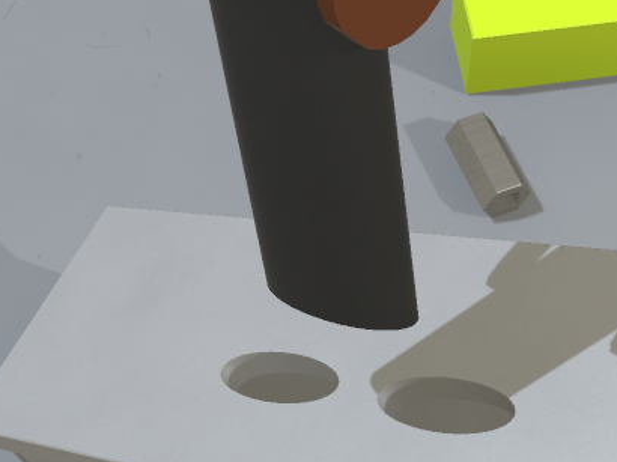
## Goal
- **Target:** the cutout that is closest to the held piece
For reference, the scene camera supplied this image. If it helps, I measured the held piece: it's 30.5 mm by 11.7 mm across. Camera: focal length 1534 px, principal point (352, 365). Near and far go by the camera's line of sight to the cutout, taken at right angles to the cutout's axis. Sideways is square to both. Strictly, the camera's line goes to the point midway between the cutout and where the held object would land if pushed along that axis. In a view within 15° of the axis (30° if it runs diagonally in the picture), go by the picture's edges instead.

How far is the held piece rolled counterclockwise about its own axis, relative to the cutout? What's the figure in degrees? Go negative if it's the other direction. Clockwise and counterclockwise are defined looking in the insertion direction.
1
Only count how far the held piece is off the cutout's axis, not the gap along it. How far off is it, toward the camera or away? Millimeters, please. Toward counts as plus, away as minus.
-3.7 mm
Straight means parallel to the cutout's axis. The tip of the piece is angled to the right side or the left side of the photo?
It is angled to the left side.
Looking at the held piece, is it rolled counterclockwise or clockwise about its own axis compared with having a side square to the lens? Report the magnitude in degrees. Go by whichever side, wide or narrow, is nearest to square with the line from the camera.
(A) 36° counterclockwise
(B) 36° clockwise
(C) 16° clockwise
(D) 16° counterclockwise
B
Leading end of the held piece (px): (341, 299)
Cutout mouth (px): (444, 404)
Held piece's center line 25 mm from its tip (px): (323, 188)
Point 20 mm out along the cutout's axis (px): (401, 341)
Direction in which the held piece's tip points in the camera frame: [0.11, 0.71, 0.70]
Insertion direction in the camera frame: [0.42, 0.59, 0.69]
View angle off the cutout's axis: 43°
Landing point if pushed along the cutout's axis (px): (416, 407)
